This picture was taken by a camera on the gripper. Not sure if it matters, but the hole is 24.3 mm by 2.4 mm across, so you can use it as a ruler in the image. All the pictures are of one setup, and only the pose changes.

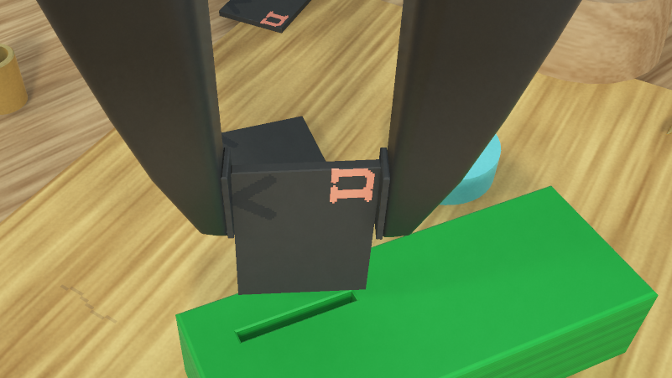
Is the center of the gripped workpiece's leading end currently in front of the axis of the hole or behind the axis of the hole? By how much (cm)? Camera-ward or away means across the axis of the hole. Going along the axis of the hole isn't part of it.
behind, 0.25 cm
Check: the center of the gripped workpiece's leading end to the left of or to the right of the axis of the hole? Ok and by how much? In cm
right, 0.06 cm
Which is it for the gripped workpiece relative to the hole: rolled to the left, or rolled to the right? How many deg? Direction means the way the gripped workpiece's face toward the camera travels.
left, 20 degrees
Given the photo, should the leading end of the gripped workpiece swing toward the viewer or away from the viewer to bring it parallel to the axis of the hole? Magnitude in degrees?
0 degrees
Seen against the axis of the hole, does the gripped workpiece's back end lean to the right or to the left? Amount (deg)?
0 degrees
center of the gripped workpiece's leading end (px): [301, 288]

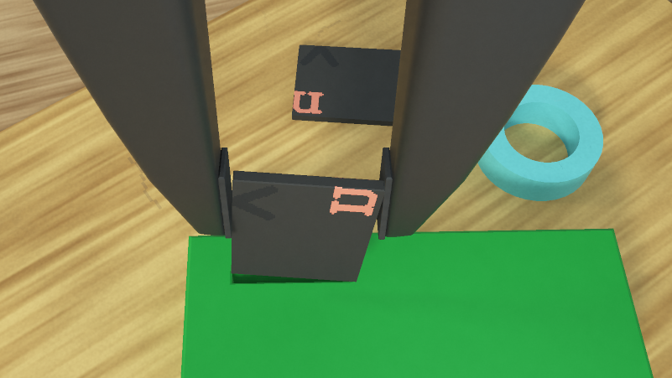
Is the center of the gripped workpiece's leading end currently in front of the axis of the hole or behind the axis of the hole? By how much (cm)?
in front, 0.25 cm
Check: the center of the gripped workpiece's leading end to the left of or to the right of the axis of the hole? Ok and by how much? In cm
right, 0.05 cm
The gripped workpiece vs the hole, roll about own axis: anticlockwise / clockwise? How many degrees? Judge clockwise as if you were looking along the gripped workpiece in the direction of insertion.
clockwise, 3 degrees
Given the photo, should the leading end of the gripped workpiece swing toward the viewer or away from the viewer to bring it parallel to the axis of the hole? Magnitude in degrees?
away, 4 degrees
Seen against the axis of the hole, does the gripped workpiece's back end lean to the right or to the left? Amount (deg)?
right, 5 degrees
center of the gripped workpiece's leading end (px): [293, 273]

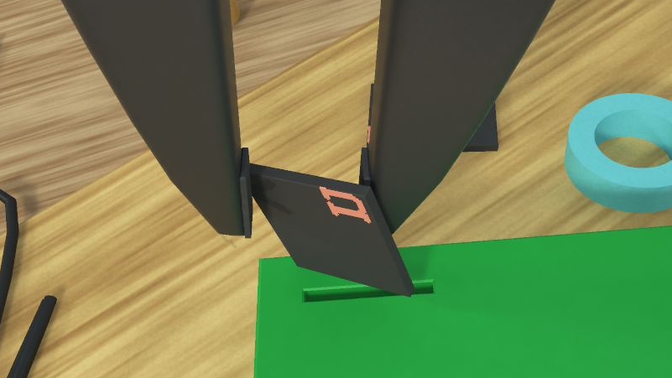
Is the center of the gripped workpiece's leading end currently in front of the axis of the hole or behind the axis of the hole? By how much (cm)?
behind, 0.22 cm
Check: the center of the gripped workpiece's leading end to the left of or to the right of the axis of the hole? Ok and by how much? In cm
left, 0.21 cm
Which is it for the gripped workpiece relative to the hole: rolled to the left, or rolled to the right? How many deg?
left, 26 degrees
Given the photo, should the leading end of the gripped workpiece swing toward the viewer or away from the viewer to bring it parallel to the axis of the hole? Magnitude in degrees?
toward, 1 degree
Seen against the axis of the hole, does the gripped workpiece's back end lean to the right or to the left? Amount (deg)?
left, 10 degrees
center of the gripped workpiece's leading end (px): [353, 277]

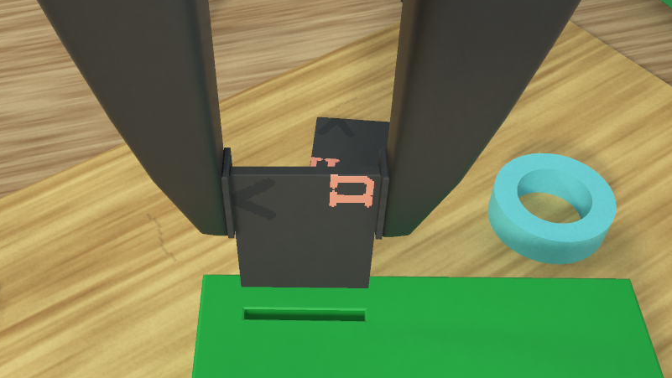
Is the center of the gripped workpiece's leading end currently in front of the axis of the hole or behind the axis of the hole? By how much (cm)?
0.00 cm
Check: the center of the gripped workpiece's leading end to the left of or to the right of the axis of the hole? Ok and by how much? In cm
0.00 cm
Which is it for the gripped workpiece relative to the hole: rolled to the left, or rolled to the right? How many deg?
0 degrees
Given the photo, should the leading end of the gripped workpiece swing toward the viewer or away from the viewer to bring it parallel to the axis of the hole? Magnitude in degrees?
0 degrees
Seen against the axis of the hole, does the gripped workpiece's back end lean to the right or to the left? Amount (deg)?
0 degrees
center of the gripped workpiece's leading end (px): [304, 283]

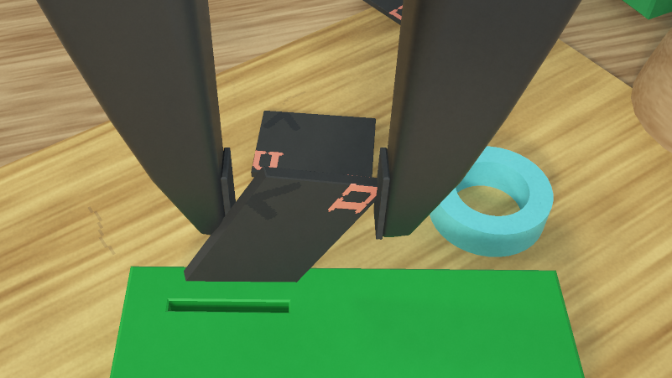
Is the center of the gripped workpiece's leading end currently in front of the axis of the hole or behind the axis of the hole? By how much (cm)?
in front, 0.12 cm
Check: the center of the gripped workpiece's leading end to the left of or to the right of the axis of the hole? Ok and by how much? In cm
right, 0.33 cm
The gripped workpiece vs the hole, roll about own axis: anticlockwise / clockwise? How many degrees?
anticlockwise, 19 degrees
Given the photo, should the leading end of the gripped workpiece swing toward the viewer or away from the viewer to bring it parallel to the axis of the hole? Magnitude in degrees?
toward, 4 degrees
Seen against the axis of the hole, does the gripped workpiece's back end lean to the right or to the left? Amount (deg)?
right, 29 degrees
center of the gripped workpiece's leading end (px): [241, 277]

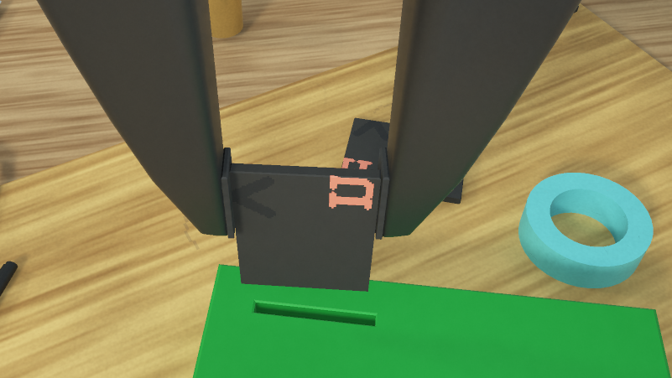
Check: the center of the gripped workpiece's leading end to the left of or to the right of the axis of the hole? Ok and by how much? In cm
left, 0.20 cm
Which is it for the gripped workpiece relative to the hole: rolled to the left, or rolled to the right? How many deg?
right, 3 degrees
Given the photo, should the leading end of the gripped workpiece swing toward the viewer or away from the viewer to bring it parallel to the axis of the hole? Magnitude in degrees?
0 degrees
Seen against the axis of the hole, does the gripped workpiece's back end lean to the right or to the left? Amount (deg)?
0 degrees
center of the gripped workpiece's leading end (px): [304, 283]

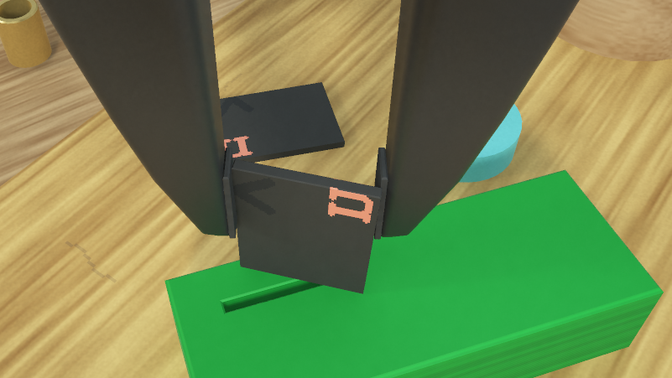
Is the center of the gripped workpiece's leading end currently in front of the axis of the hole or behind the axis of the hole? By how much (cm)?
behind, 0.24 cm
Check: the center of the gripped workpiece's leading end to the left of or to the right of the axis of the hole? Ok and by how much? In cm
right, 0.32 cm
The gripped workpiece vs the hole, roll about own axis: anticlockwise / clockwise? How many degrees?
clockwise, 32 degrees
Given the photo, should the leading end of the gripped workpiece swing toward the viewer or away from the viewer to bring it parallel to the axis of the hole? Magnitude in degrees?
toward, 6 degrees
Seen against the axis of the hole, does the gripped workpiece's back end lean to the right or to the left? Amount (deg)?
right, 1 degree
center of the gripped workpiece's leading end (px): [302, 275]

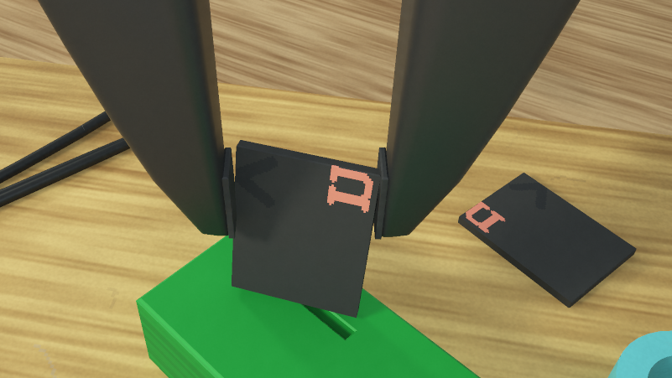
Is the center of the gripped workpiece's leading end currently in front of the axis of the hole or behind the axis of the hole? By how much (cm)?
in front, 0.14 cm
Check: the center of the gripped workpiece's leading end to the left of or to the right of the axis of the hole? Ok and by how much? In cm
left, 0.14 cm
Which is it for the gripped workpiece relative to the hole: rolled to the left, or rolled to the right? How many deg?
right, 29 degrees
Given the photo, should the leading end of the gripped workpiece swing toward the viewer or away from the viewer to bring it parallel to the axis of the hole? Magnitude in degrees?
away, 10 degrees
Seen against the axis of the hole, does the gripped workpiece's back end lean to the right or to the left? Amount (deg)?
right, 3 degrees
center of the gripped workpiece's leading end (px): [294, 298]
